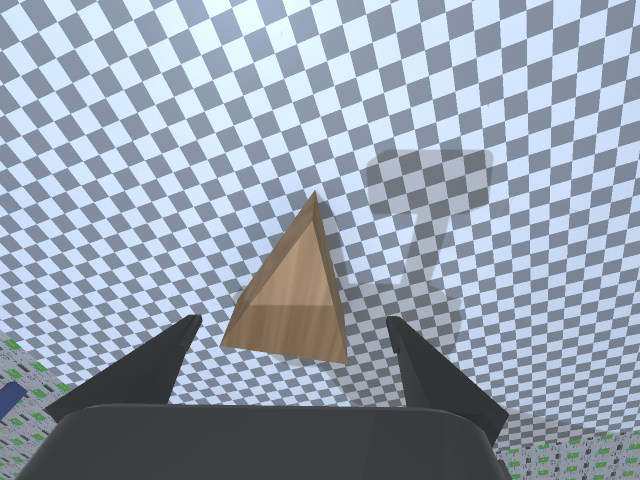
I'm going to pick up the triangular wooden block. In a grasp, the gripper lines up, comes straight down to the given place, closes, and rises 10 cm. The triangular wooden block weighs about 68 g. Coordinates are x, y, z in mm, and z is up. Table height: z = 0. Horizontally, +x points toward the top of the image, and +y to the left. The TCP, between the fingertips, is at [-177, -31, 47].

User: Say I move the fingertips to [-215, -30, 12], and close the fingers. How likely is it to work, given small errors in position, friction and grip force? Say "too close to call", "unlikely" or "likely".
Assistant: too close to call

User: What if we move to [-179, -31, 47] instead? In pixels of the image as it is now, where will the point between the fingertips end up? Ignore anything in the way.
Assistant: [294, 322]

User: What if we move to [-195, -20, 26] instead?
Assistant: [279, 315]

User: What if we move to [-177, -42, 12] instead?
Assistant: [318, 273]
